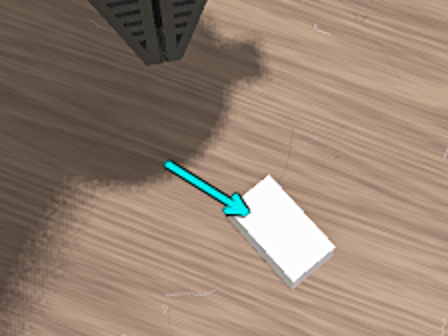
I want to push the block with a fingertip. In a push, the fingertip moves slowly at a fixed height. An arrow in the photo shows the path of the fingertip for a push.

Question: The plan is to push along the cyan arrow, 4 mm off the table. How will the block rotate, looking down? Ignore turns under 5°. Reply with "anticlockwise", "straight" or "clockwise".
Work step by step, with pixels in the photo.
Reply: The push goes from (168, 164) to (244, 211).
In the photo, it goes mostly right.
The center of mass is at (280, 232).
The push's line passes through the center of mass.
Pushing right, through the center of mass, slides it with almost no turn.
Answer: straight
